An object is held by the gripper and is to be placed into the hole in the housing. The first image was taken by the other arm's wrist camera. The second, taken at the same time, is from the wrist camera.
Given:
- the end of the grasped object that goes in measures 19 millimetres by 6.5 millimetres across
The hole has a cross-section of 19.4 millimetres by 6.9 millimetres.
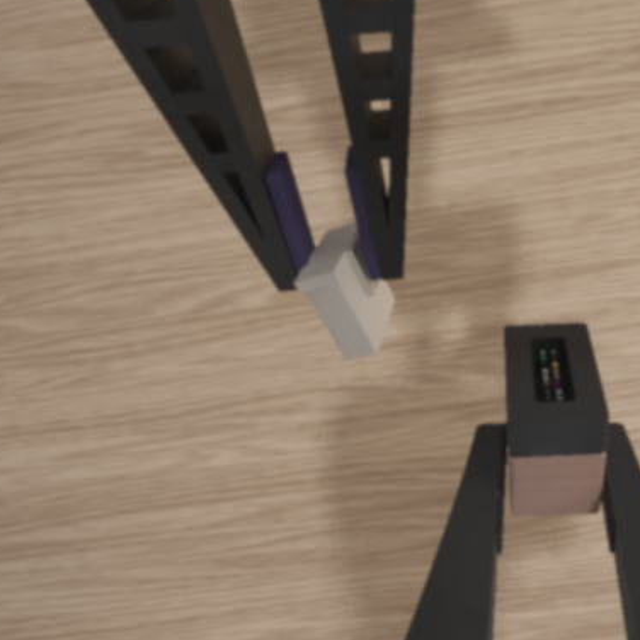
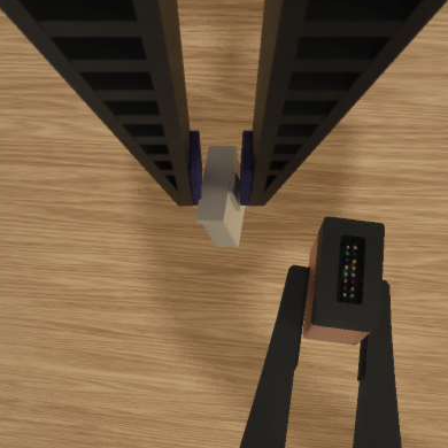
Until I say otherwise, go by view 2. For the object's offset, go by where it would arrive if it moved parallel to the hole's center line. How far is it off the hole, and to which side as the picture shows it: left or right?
34.8 mm to the left
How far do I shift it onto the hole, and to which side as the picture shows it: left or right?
34.8 mm to the right
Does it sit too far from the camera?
Yes.
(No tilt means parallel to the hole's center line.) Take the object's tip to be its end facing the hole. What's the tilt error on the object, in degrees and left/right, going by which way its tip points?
15° right
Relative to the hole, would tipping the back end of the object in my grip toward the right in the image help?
Yes
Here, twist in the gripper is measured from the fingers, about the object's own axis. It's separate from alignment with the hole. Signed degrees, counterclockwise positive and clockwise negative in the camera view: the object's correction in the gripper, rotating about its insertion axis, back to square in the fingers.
9°
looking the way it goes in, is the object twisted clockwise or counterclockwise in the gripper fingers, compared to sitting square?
clockwise
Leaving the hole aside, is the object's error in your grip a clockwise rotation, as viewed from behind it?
Yes
